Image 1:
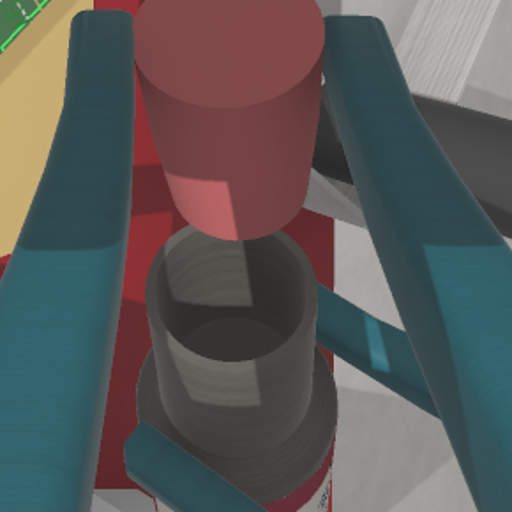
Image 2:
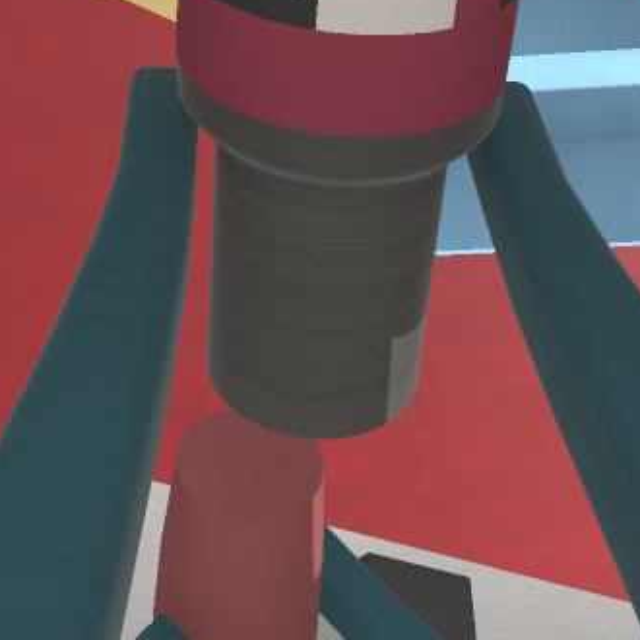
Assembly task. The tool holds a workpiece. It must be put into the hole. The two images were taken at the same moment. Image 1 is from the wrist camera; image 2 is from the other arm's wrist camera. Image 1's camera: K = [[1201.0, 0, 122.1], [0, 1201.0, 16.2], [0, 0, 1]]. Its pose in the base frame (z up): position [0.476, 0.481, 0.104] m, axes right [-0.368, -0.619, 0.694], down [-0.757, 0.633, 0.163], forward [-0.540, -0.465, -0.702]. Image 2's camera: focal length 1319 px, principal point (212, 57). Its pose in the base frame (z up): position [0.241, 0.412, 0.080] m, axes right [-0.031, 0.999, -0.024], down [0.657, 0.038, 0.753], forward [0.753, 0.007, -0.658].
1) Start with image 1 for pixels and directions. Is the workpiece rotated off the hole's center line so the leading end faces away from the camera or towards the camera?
towards
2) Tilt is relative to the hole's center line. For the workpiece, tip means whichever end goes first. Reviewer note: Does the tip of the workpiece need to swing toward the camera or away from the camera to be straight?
The tip needs to swing 2° away from the camera.
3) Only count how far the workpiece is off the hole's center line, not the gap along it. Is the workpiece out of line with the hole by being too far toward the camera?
No
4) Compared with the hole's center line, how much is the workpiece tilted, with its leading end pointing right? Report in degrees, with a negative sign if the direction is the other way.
2
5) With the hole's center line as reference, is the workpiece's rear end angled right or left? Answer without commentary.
left
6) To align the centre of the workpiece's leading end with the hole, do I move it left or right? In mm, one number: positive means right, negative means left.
-1.5
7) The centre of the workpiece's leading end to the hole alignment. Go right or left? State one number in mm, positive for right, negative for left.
-1.5
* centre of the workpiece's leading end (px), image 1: (239, 181)
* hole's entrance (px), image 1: (230, 290)
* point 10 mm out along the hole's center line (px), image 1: (228, 250)
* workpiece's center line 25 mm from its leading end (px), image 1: (227, 41)
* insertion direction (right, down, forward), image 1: [0.09, 0.65, 0.76]
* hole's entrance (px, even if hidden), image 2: (311, 363)
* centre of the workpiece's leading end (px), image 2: (249, 461)
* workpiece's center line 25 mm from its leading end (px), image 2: (236, 610)
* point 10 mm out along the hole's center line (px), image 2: (304, 436)
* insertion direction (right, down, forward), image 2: [0.04, -0.89, -0.46]
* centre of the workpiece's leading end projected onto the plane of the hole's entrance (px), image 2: (257, 347)
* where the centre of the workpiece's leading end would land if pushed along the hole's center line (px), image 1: (241, 249)
